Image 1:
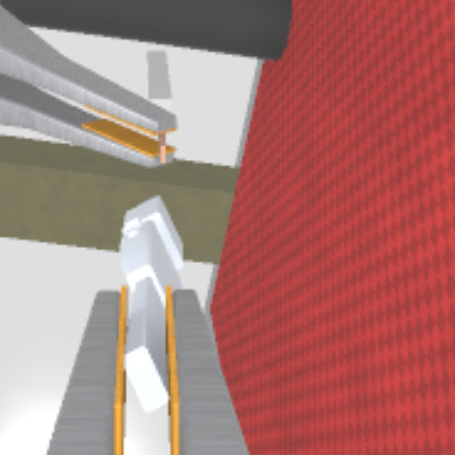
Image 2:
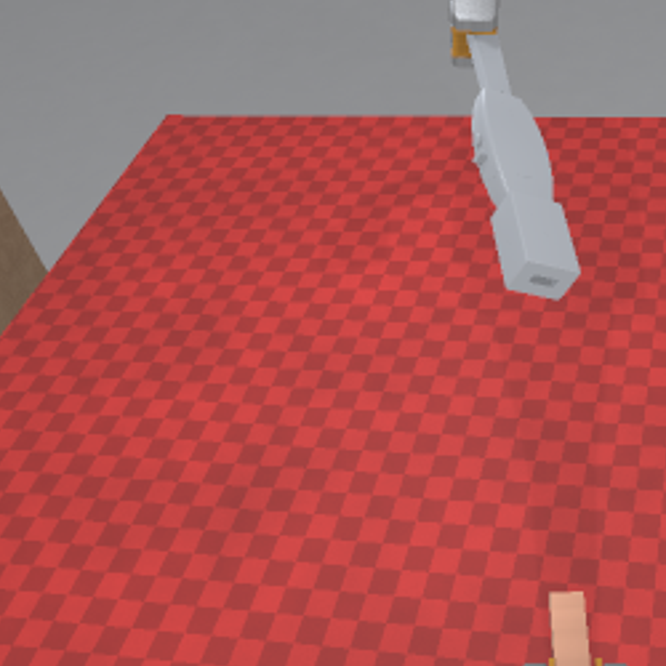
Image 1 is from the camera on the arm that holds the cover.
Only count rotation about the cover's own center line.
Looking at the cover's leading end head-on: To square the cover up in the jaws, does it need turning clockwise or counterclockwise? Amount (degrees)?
Counterclockwise, 26°
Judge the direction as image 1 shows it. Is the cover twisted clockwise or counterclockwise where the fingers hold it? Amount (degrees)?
Counterclockwise, 26°
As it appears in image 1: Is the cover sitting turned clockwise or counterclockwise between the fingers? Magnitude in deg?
Counterclockwise, 26°
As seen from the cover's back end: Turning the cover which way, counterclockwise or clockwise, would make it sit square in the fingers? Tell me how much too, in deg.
Clockwise, 26°
